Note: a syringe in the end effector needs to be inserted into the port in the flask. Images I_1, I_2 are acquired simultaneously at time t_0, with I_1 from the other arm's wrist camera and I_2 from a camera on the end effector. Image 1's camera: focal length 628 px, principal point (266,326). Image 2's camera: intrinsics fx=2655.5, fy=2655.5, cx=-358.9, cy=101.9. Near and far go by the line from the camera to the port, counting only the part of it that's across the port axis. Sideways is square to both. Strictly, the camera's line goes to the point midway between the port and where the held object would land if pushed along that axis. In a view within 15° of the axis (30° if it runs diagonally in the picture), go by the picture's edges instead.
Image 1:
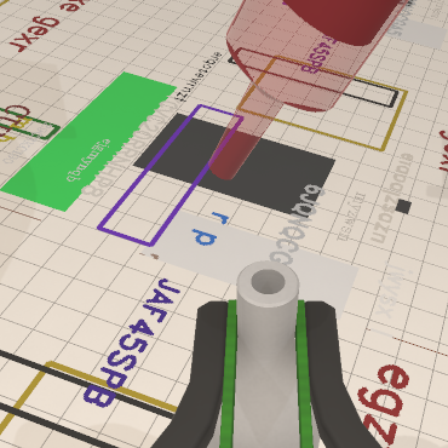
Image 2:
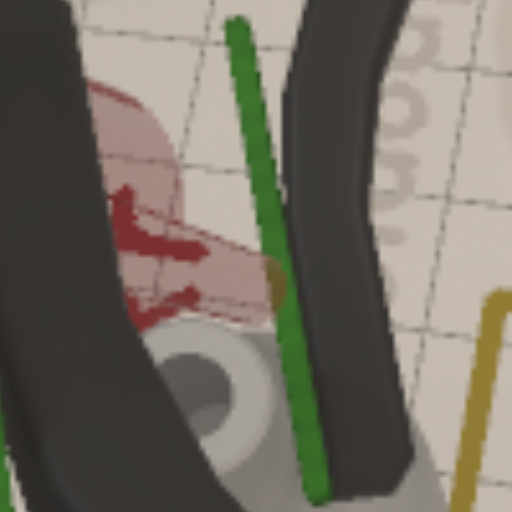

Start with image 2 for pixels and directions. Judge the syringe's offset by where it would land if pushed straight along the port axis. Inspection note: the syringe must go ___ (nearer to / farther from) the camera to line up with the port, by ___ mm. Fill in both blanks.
Farther from, 2.6 mm

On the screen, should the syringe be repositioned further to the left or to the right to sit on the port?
It should be repositioned further to the left.

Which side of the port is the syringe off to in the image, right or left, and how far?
Right, 6.1 mm

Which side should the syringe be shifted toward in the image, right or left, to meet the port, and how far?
Left, 6.1 mm

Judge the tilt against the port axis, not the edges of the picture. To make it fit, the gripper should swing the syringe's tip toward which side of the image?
Left
